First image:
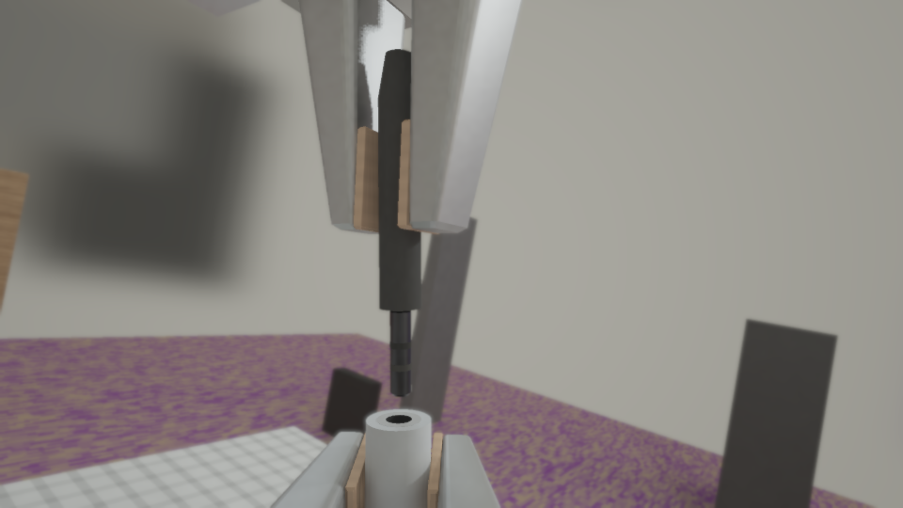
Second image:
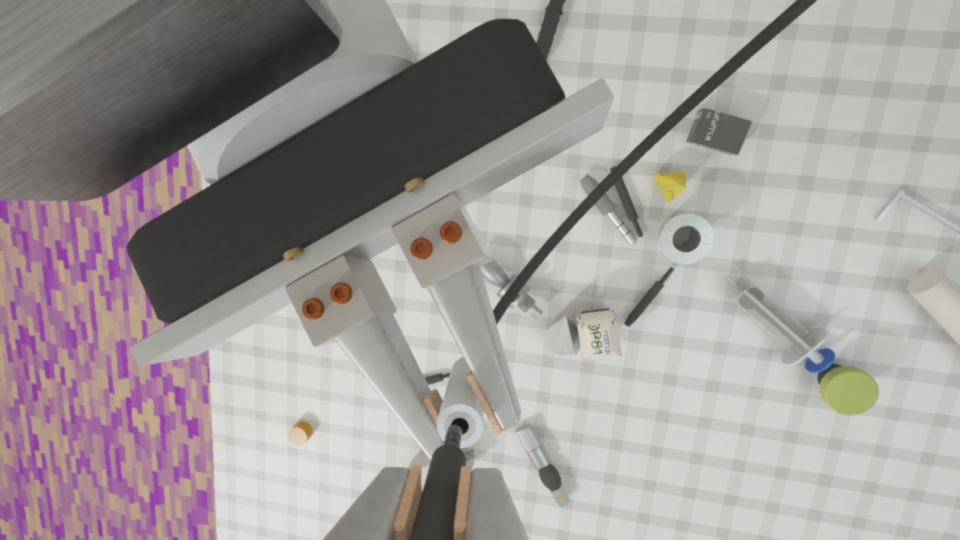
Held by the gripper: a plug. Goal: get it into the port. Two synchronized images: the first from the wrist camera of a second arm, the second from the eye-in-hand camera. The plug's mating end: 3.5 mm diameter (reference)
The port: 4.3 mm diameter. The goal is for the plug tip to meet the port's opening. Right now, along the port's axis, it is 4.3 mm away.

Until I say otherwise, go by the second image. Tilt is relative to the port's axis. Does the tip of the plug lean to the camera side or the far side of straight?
It leans to the far side, by 2°.

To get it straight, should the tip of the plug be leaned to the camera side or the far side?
Lean it 2° to the camera side.

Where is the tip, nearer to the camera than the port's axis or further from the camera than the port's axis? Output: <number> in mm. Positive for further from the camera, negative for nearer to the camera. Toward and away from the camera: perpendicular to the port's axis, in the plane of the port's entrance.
-1

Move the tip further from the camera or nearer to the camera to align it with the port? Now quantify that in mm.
Further, 1 mm
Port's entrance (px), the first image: x=398, y=419
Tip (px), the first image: x=400, y=394
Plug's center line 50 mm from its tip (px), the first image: x=399, y=82
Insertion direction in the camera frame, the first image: [-0.02, 1.00, -0.01]
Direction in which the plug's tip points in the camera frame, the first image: [0.00, 1.00, 0.02]
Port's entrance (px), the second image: x=459, y=426
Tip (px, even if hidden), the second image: x=454, y=431
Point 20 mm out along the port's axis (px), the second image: x=452, y=471
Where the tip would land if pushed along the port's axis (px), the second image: x=456, y=423
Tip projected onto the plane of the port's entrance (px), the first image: x=400, y=421
